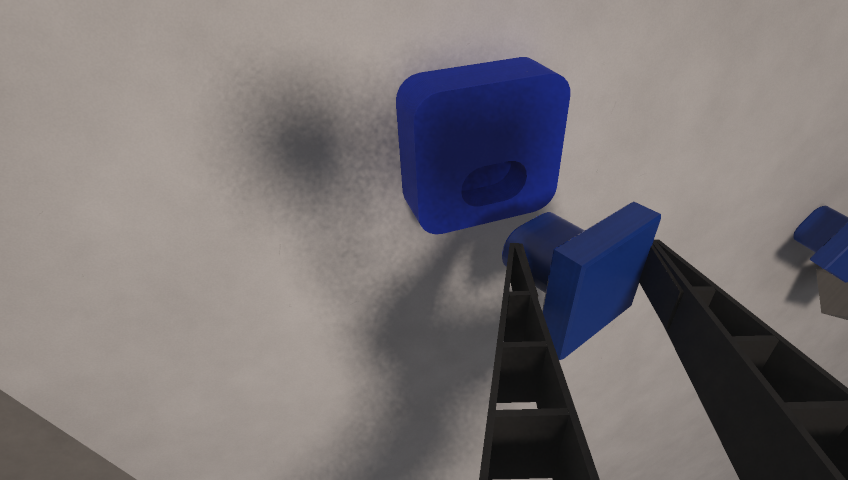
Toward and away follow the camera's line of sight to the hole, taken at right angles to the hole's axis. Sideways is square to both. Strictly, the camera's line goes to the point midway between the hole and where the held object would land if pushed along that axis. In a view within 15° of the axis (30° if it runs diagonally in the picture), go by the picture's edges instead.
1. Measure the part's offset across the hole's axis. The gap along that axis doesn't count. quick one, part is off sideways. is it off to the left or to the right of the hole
to the left
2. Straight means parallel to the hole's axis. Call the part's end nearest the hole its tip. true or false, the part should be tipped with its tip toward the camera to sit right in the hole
false
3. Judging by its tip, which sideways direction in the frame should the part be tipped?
Right
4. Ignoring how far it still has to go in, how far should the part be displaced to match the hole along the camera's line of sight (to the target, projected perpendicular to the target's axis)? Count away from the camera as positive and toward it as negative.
-6.3 mm
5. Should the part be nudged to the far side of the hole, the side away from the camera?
No
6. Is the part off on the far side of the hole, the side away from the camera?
Yes
